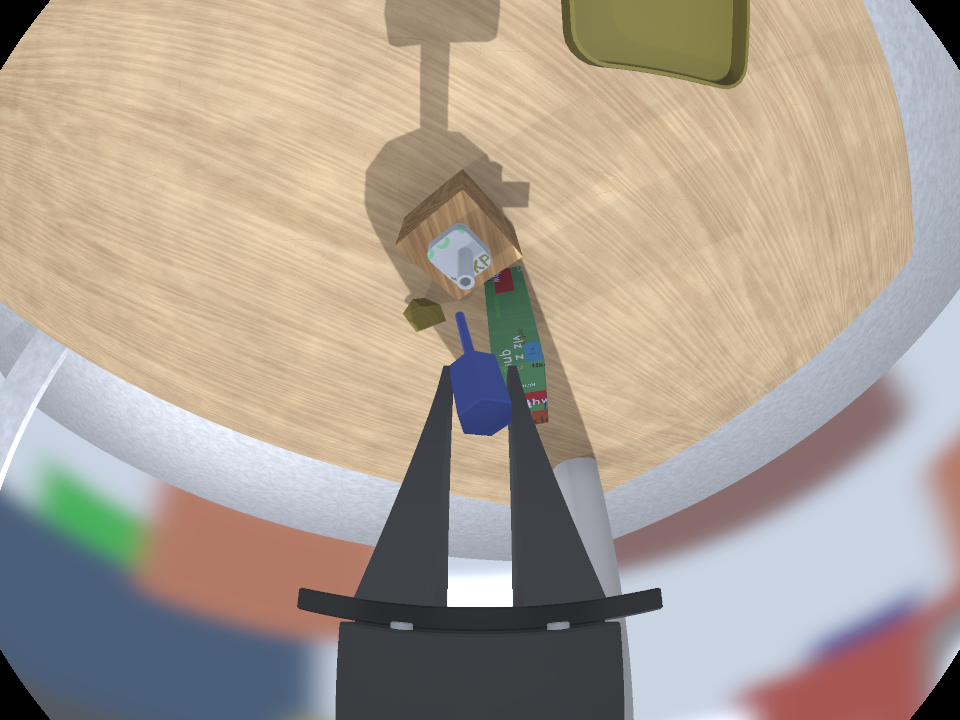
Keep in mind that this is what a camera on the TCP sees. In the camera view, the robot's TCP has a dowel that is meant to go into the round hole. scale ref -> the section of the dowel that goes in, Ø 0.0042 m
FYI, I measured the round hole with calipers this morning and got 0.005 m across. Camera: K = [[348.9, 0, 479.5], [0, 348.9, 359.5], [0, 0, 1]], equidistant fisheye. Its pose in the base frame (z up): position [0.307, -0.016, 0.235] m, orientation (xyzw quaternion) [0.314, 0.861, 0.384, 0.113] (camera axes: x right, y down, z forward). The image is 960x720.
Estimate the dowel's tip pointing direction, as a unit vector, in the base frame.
[0.19, 0.02, -0.98]
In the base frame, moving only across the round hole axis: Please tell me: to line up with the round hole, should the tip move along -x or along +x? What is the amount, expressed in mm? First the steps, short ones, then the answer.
Move right ≈ 3.0 mm, along [-0.77, 0.64, 0.00]
Move to the far side ≈ 0.1 mm, along [0.64, 0.77, 0.00]
x: 3.0 × -0.77 + 0.1 × 0.64 = -2.2 mm
So: -x, 2.2 mm
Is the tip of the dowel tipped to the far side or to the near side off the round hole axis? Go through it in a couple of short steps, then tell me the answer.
If it were straight, the dowel would be seen about 40° from end-on
It's seen about 32° from end-on
Its rear end leans 40 - 32 = 8° to the near side, so its tip points to the far side
So: Far side
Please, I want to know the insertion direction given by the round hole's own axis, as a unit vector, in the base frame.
[0.00, 0.00, -1.00]
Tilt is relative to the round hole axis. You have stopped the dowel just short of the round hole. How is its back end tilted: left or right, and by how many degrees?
Right, 8°
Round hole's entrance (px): (465, 282)
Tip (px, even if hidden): (459, 315)
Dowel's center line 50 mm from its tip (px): (481, 398)
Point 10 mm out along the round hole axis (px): (466, 294)
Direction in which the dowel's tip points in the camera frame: [-0.18, -0.62, 0.76]
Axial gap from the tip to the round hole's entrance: 25.0 mm
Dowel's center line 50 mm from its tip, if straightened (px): (460, 413)
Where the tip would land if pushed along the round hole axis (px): (459, 282)
